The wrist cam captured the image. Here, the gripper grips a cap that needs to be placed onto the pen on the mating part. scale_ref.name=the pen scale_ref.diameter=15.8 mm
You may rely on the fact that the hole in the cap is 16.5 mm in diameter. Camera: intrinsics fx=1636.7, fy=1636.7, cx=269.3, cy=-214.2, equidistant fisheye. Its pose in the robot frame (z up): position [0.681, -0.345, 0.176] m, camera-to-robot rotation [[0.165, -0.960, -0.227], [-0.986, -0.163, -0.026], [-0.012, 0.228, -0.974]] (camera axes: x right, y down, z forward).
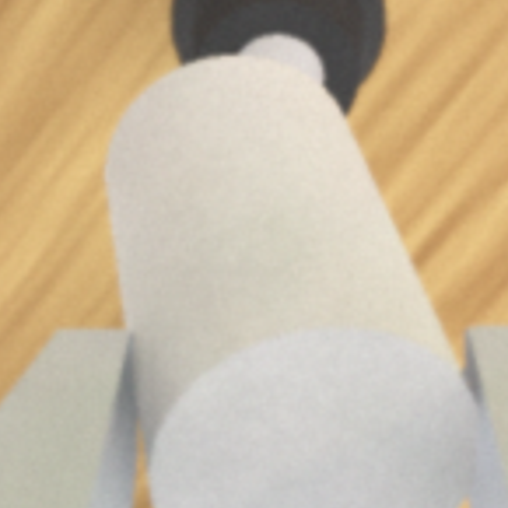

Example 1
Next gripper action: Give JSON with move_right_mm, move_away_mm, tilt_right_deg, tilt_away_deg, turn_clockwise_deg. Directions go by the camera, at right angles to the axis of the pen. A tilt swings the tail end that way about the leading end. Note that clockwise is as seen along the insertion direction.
{"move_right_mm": 3.4, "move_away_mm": 1.5, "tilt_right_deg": -10, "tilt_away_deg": 0, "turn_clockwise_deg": 0}

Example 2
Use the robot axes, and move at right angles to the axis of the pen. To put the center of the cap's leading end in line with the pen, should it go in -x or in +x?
-x

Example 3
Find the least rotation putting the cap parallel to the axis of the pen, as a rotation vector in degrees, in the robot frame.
[-10, -1, 0]

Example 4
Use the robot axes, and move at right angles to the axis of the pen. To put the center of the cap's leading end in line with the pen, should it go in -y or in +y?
-y

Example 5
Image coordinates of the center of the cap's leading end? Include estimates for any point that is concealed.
(230, 167)

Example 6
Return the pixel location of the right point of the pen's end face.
(305, 118)

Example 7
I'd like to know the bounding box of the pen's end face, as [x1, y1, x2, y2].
[247, 91, 305, 143]

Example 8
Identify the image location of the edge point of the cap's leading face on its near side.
(235, 54)

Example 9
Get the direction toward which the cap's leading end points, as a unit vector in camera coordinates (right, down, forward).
[-0.15, -0.24, 0.96]

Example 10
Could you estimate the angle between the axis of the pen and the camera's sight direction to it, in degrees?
25

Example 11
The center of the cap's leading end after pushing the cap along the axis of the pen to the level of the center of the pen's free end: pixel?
(235, 98)
